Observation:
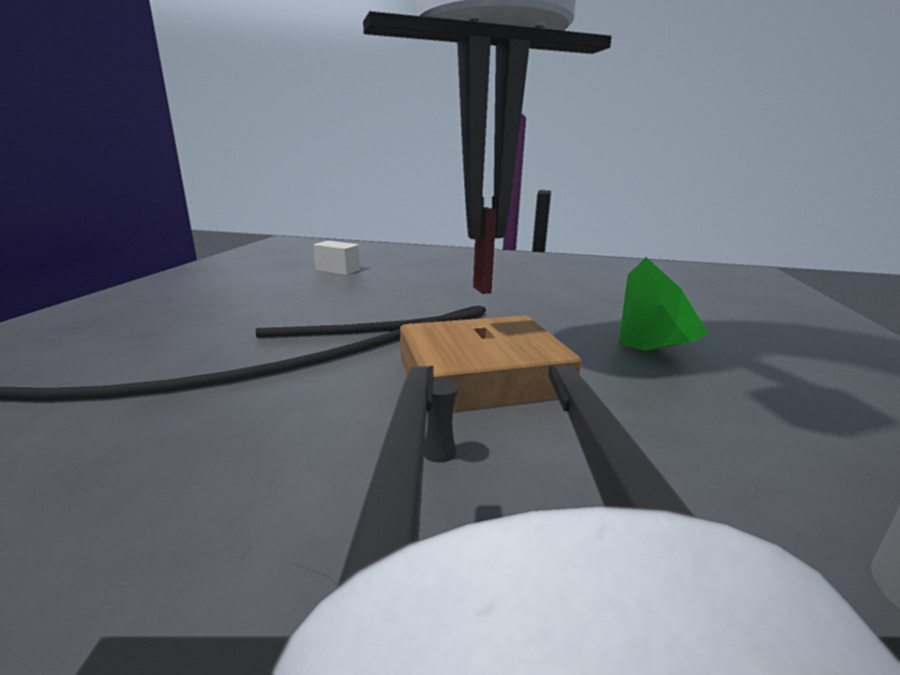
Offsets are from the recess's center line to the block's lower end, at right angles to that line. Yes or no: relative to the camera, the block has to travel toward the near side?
Yes
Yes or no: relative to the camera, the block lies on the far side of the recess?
Yes
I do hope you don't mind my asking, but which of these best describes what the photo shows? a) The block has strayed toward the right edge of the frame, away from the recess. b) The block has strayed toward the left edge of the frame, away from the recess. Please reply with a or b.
b
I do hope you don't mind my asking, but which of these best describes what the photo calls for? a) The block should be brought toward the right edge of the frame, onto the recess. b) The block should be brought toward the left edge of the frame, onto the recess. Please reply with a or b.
a
